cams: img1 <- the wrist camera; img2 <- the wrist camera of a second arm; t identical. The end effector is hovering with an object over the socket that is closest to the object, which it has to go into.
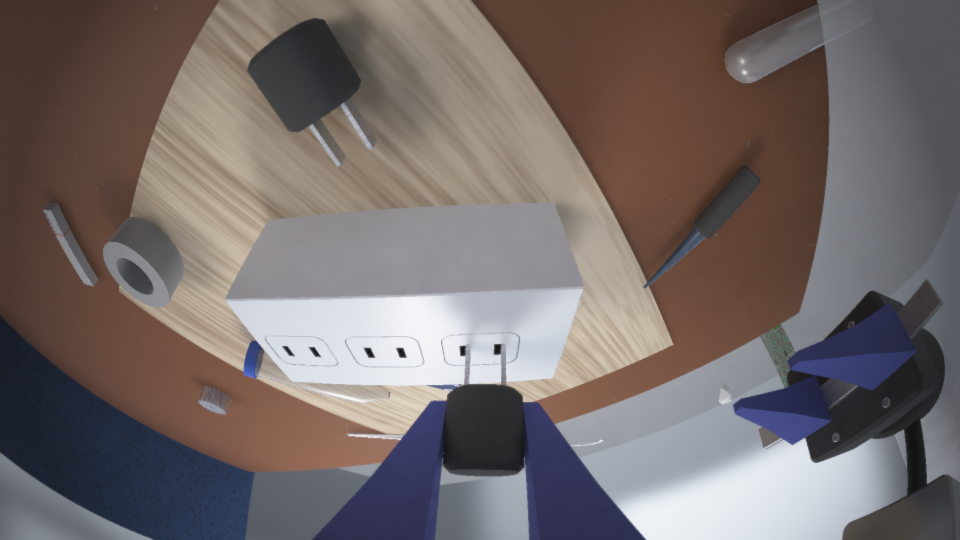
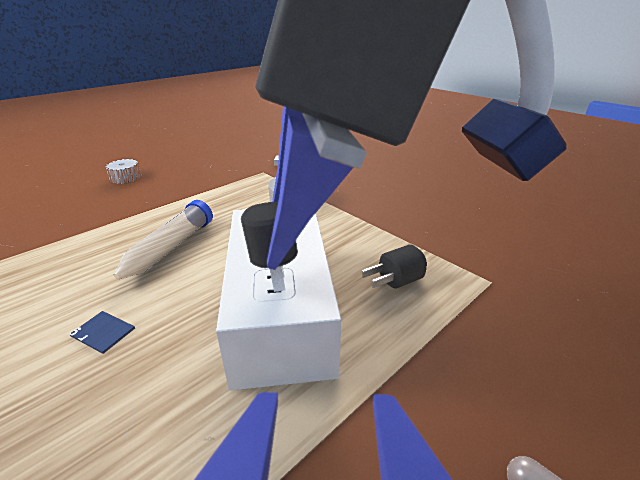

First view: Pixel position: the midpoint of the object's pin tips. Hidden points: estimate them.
(485, 347)
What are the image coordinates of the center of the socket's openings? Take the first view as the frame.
(480, 350)
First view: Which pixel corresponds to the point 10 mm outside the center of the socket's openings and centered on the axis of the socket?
(482, 374)
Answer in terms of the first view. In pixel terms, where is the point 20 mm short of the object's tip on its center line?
(484, 399)
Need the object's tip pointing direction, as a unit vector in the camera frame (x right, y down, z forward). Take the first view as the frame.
[0.02, -0.77, 0.64]
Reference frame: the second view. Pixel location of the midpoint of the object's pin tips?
(279, 284)
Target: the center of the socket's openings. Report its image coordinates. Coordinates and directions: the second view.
(274, 283)
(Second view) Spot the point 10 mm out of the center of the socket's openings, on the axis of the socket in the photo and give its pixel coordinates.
(272, 269)
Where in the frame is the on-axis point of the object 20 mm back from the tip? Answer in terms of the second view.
(273, 253)
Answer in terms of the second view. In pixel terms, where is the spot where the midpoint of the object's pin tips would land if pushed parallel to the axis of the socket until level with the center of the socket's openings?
(279, 285)
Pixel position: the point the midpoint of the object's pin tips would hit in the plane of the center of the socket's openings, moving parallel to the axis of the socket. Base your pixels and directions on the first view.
(485, 345)
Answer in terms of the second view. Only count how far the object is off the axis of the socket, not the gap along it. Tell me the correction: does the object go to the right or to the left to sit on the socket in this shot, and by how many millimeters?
To the left, 3.0 millimeters
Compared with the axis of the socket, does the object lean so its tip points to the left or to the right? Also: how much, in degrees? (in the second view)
right, 5°
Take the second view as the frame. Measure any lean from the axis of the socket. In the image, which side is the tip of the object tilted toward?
Right
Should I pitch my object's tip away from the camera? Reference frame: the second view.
Yes.
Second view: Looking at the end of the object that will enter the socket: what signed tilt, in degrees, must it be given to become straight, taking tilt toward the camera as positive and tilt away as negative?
-4°
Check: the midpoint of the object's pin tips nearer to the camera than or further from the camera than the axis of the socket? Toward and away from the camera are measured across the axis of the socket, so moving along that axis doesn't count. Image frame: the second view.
nearer
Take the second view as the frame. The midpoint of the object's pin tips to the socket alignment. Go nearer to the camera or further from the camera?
further
